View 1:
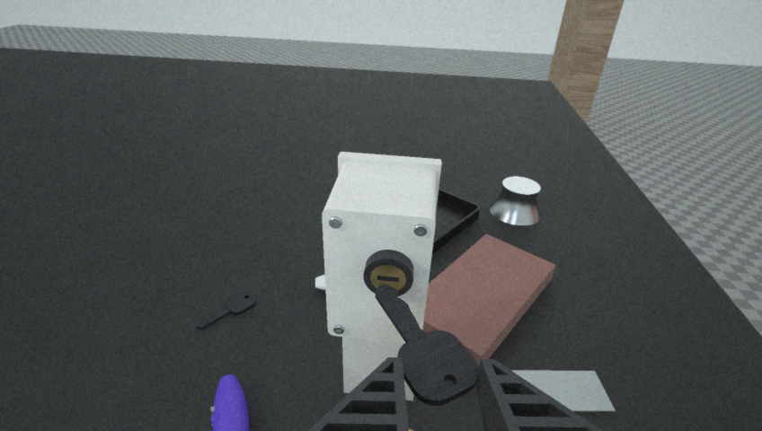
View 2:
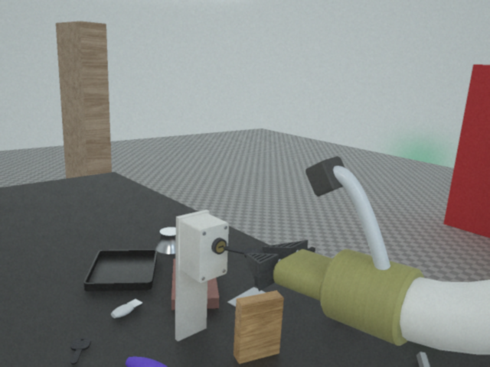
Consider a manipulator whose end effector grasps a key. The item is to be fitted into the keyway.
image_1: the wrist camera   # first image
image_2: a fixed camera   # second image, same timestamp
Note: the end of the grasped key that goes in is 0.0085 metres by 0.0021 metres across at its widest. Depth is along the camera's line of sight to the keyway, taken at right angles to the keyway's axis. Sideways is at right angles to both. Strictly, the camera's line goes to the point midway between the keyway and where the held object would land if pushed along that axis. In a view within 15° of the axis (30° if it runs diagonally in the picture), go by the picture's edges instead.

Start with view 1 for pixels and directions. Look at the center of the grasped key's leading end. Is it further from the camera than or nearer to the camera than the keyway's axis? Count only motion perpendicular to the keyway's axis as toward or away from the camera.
nearer
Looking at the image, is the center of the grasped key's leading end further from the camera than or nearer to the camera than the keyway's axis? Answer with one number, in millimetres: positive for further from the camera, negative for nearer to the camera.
-2
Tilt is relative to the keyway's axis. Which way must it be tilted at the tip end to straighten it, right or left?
right
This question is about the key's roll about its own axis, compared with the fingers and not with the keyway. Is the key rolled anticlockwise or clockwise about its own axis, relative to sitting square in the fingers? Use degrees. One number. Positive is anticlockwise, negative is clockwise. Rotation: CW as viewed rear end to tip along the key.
0.3
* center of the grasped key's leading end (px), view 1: (381, 286)
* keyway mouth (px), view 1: (388, 278)
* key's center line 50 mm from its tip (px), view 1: (457, 394)
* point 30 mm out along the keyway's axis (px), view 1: (379, 336)
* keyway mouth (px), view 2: (220, 246)
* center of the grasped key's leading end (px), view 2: (223, 247)
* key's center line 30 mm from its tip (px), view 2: (247, 252)
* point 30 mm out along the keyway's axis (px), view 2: (236, 255)
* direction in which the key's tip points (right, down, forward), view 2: [-0.97, -0.17, 0.19]
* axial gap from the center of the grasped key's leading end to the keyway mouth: 7 mm
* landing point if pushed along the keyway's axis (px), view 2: (219, 245)
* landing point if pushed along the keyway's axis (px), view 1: (383, 274)
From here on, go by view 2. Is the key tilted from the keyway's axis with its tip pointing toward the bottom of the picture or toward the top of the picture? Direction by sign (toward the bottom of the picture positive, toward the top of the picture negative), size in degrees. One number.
16.0
